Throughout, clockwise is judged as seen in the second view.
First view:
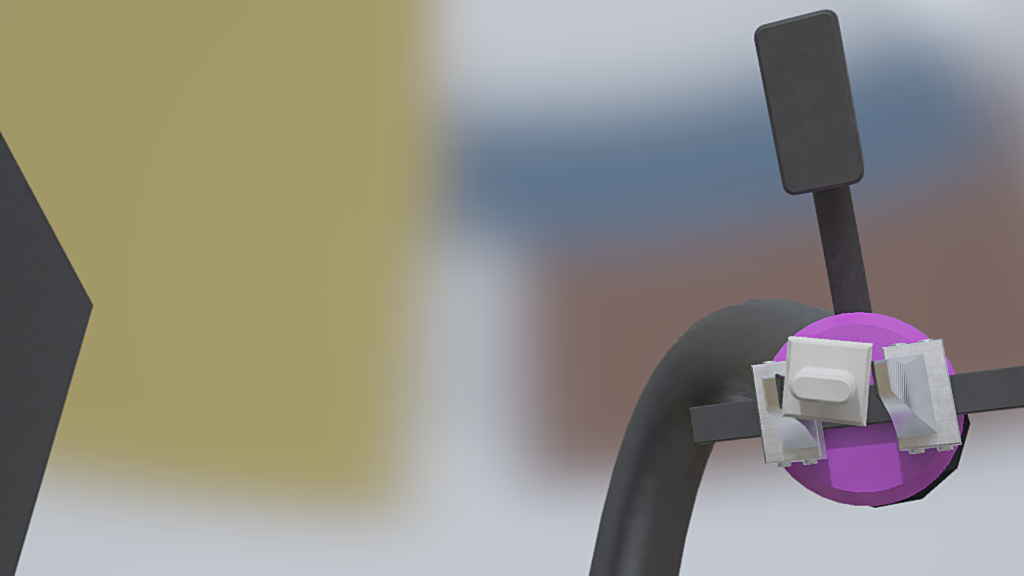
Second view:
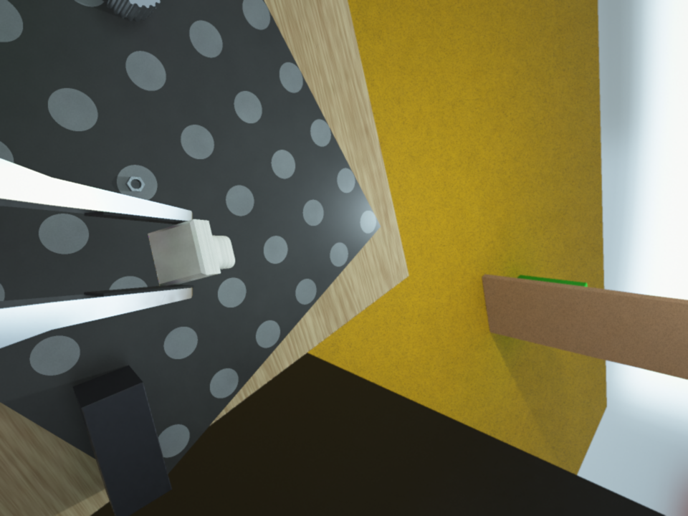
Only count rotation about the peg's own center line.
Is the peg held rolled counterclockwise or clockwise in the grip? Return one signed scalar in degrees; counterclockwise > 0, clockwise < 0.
14
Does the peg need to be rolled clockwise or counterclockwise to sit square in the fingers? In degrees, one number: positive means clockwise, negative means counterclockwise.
14
